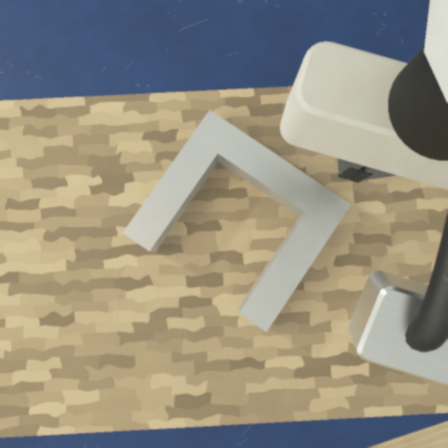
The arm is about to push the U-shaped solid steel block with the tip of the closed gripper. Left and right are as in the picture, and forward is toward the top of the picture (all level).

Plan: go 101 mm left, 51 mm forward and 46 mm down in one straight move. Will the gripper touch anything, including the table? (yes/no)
yes
